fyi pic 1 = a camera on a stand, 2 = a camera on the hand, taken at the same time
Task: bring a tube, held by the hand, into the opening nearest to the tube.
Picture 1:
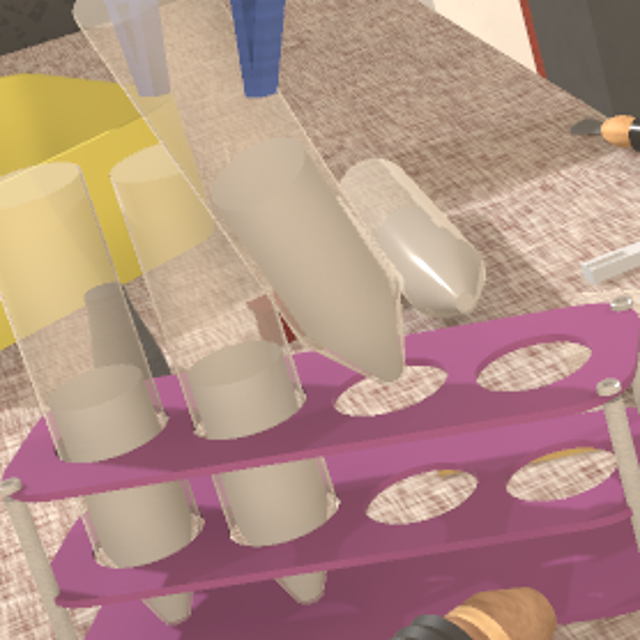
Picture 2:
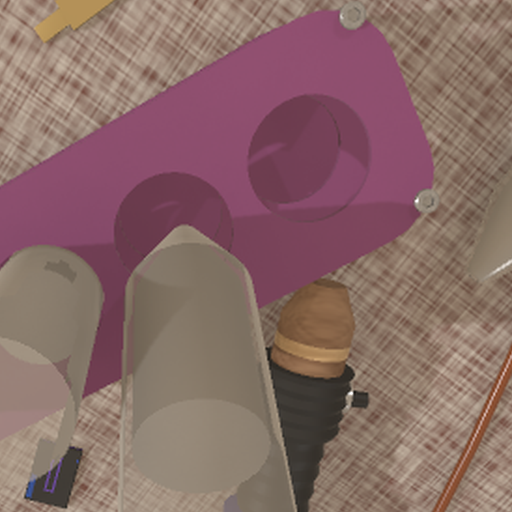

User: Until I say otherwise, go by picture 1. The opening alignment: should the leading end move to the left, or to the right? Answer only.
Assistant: left
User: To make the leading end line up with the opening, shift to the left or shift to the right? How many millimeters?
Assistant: 2 mm left
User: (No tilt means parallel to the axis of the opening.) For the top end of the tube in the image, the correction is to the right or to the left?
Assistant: right
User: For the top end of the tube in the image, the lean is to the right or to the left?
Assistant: left
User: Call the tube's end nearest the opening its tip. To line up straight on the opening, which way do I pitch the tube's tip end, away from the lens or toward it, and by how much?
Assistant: Toward the lens, 15°
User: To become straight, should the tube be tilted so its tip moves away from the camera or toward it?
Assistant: It should be tilted so its tip moves toward the camera.
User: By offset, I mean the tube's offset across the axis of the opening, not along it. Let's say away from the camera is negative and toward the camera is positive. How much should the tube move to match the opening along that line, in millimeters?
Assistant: -2 mm
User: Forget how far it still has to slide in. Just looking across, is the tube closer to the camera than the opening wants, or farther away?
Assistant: closer
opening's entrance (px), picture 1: [389, 386]
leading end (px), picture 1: [393, 375]
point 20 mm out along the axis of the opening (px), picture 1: [369, 316]
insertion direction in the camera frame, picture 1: [0.21, 0.89, 0.40]
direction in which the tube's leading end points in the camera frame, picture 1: [0.37, 0.69, 0.62]
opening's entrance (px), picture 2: [173, 233]
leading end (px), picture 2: [184, 237]
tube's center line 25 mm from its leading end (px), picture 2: [189, 296]
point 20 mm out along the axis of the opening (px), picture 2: [175, 250]
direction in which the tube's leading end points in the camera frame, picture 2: [-0.01, -0.66, 0.75]
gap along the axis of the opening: 3 mm
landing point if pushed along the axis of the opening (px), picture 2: [183, 235]
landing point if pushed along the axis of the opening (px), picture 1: [396, 387]
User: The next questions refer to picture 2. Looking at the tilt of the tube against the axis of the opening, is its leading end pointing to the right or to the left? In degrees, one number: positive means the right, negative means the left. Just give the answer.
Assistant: 0
